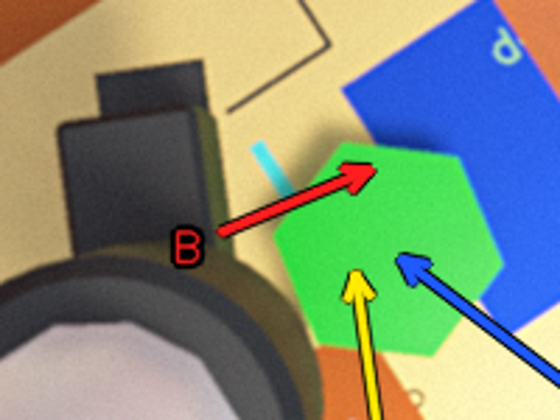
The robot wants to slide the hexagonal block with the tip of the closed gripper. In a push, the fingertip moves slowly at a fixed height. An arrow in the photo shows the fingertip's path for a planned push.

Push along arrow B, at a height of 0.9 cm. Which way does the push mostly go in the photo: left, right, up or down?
right

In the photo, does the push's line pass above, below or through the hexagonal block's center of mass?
Above it

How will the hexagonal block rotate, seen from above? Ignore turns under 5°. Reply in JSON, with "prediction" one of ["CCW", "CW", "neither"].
{"prediction": "CW"}
